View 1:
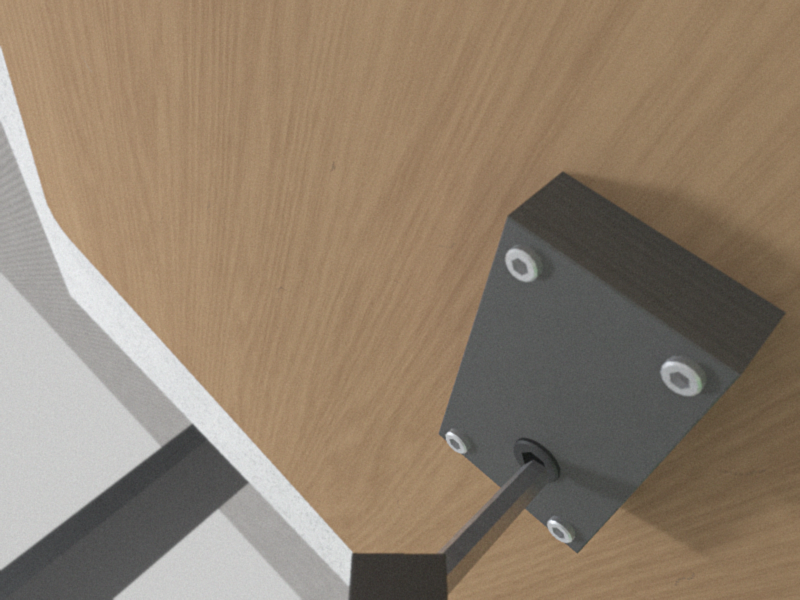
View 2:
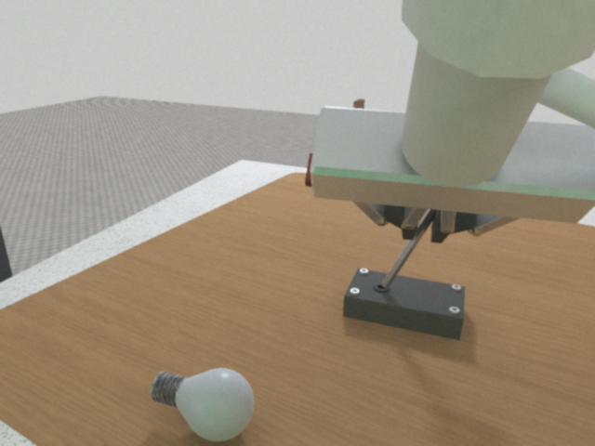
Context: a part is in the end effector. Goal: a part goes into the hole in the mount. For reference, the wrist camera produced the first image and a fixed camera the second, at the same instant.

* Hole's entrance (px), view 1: [533, 463]
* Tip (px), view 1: [536, 472]
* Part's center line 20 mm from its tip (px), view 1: [486, 526]
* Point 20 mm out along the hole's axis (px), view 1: [469, 536]
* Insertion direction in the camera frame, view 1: [0.67, -0.54, 0.51]
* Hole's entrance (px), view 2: [381, 286]
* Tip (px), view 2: [384, 285]
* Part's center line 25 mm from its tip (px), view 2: [404, 255]
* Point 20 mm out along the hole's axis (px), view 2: [384, 258]
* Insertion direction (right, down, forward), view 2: [-0.02, 0.92, 0.39]
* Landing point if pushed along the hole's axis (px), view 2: [384, 288]
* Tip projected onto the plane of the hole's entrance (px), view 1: [543, 464]
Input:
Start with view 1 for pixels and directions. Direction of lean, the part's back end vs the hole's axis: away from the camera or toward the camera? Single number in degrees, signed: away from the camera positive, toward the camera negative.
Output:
-23.2
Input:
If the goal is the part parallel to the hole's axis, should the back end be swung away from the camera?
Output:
Yes
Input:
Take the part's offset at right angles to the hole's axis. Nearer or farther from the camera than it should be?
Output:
nearer
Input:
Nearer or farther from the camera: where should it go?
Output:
farther
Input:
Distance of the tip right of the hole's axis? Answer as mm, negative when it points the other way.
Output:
2
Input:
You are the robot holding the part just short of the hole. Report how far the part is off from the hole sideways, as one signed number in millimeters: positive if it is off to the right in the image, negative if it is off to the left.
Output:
+2 mm
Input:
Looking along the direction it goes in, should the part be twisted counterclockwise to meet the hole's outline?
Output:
No.
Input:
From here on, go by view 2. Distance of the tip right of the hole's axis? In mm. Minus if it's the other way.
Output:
2
